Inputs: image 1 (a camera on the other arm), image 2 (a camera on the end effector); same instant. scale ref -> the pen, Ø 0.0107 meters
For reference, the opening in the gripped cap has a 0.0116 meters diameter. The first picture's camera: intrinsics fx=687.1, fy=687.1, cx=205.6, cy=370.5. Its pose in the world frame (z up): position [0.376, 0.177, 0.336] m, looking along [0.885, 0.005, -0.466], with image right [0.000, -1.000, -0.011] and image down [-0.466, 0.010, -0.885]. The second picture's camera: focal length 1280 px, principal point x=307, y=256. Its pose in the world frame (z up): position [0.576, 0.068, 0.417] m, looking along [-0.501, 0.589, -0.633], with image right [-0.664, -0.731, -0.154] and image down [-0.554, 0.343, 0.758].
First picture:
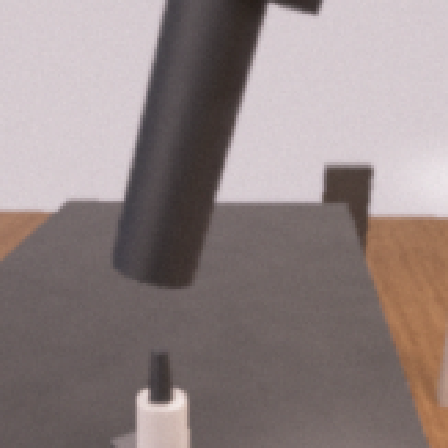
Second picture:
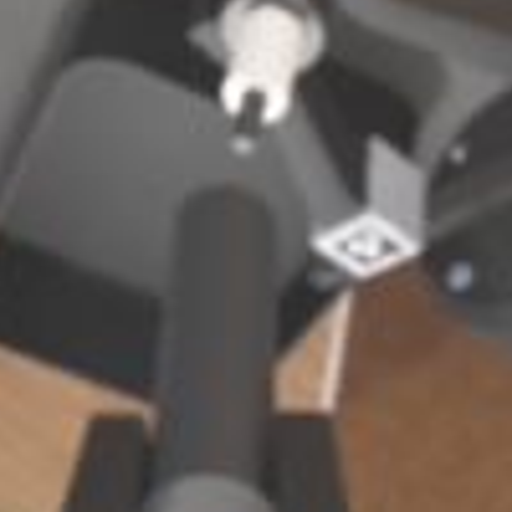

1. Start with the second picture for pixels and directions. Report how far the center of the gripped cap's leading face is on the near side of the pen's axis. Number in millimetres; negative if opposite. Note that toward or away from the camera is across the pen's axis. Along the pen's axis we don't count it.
-1
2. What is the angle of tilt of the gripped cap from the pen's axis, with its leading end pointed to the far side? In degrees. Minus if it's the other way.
13
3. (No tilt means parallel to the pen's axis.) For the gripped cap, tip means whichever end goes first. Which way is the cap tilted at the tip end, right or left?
Left
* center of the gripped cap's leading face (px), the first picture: x=152, y=271
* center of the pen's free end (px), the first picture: x=159, y=349
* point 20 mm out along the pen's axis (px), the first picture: x=156, y=246
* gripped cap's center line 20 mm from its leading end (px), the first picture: x=179, y=159
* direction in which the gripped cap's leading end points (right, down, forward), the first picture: [-0.26, 0.87, 0.41]
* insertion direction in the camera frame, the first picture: [0.00, 0.89, 0.46]
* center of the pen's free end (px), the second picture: x=242, y=145
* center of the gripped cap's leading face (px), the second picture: x=224, y=225
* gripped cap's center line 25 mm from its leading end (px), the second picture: x=218, y=337
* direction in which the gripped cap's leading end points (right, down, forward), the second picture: [-0.02, -0.62, 0.79]
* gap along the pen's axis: 16 mm
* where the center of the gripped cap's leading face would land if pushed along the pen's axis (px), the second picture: x=243, y=151
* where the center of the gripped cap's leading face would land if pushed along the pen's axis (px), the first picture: x=155, y=351
